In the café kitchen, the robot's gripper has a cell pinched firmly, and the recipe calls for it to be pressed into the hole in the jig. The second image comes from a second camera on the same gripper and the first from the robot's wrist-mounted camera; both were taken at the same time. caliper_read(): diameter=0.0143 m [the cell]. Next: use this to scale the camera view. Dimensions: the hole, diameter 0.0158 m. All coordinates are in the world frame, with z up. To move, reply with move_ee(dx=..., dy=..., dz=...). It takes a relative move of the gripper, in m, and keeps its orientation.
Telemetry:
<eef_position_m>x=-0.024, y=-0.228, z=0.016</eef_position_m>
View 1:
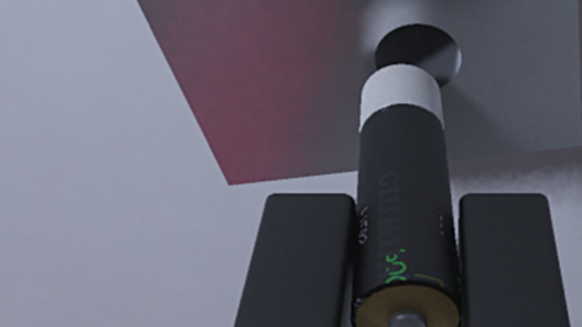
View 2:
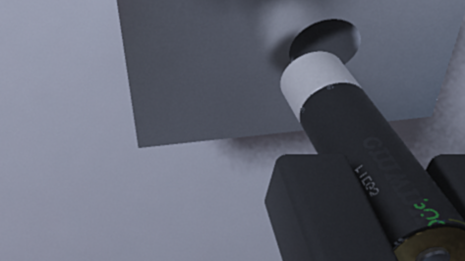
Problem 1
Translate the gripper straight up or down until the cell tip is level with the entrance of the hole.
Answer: move_ee(dx=0.000, dy=0.000, dz=-0.004)

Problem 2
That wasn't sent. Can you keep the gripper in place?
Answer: move_ee(dx=0.000, dy=0.000, dz=0.000)
